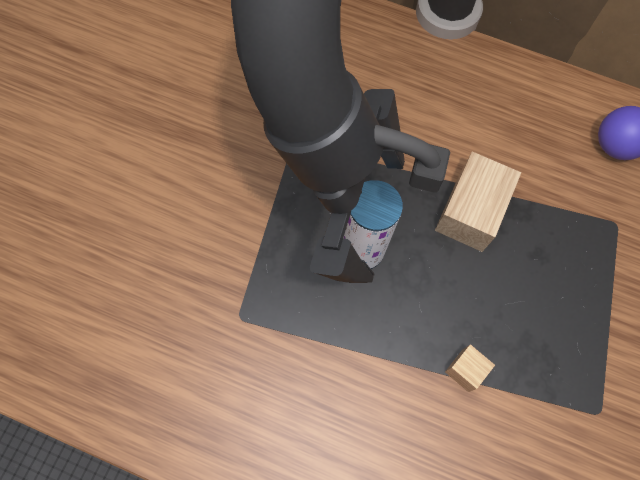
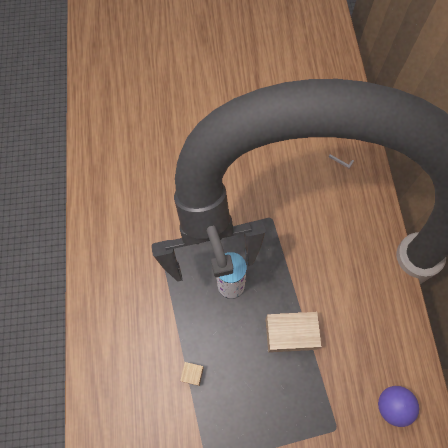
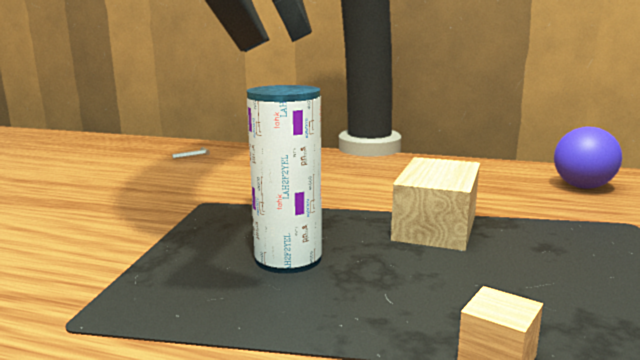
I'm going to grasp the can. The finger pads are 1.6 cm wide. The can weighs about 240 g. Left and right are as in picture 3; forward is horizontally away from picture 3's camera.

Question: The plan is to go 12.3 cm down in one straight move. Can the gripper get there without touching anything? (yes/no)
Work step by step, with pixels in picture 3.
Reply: Path of the gripper's tip: (282, 41) to (287, 218)
Height above the table: 16.9 cm to 4.6 cm
After 3.3 cm, a finger hits the can at (293, 85).
Answer: no
